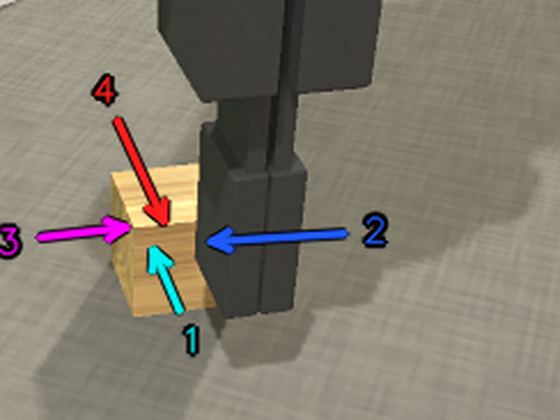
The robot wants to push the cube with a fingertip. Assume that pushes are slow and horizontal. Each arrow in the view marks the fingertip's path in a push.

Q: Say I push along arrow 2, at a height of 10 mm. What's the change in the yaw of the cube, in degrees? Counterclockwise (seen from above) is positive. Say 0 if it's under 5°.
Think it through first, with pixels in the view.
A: The push goes from (344, 233) to (211, 241).
In the view, it goes mostly left.
The center of mass is at (173, 238). Projected to the push's height, it's at (172, 243).
The push's line passes through the center of mass.
Pushing left, through the center of mass, slides it with almost no turn.
Answer: 0
